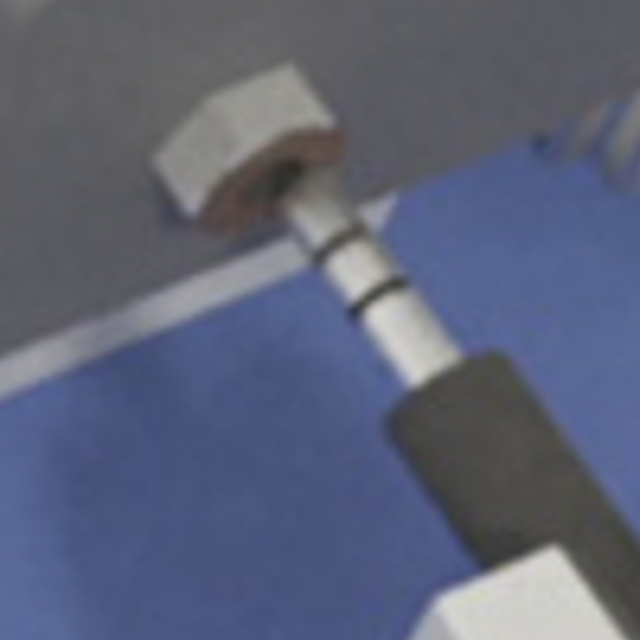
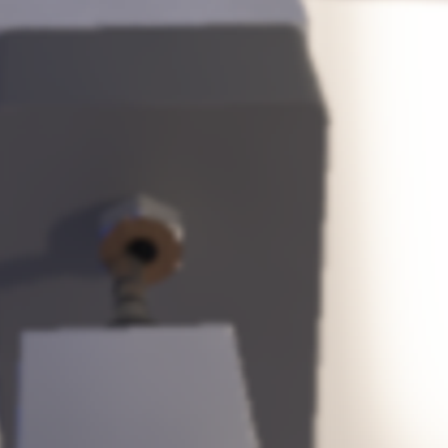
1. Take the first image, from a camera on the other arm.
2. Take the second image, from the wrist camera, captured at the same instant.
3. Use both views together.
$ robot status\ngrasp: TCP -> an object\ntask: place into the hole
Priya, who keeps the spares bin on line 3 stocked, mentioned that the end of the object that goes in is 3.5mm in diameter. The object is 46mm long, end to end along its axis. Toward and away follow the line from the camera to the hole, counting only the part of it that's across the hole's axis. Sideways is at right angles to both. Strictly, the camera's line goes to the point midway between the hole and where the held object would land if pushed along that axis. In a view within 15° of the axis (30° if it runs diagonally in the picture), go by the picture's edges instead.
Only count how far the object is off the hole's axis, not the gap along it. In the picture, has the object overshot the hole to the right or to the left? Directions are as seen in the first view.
It has overshot to the right.

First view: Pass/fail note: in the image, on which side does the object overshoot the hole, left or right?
Right

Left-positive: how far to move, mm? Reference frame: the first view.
1.0 mm

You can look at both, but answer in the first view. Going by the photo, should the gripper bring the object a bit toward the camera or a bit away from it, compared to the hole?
A bit toward the camera, 2.2 mm.
